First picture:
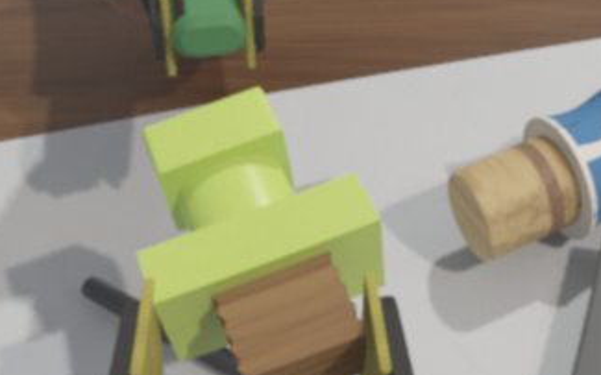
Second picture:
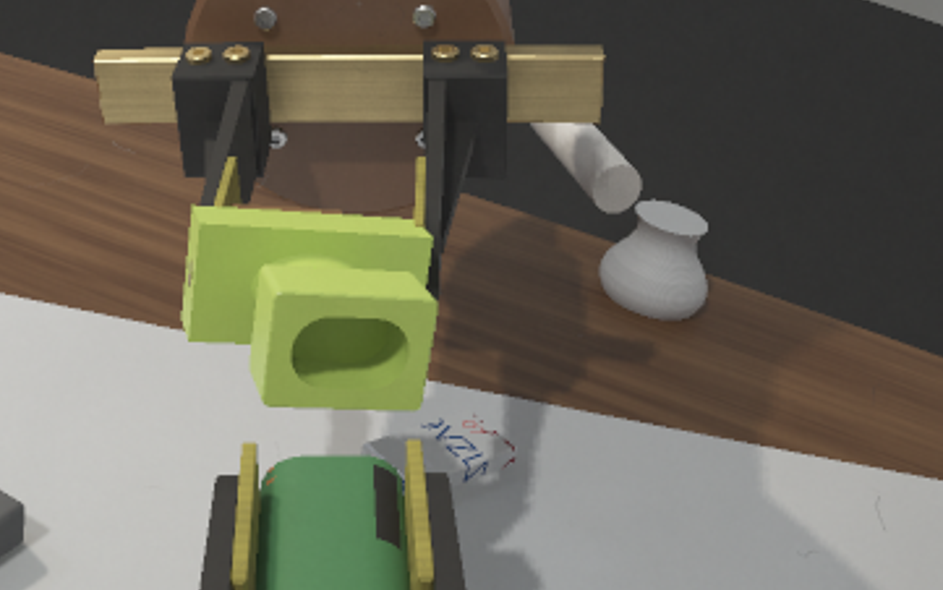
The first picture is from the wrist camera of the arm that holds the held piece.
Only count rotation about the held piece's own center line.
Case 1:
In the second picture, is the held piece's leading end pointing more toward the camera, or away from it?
toward
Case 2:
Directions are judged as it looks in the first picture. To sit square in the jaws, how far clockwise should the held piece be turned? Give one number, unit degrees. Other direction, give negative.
+8
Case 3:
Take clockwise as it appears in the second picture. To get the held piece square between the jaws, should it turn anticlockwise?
yes
